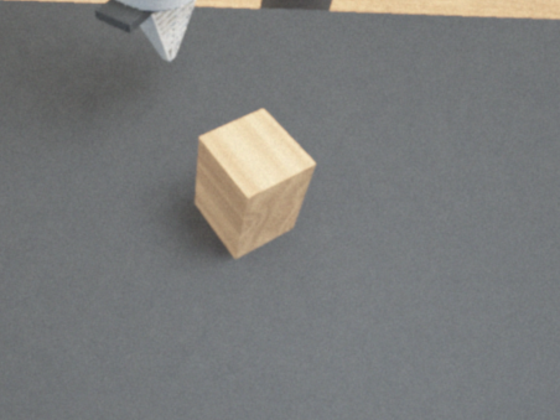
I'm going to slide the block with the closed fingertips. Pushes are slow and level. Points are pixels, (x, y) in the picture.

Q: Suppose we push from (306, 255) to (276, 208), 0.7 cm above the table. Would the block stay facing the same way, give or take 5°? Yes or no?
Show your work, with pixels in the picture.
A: In the picture, it goes mostly up.
The center of mass is at (249, 185). Projected to the push's height, it's at (244, 208).
The push's line passes right of the center of mass.
Pushing up, right of the center of mass, turns it counterclockwise.
Answer: No
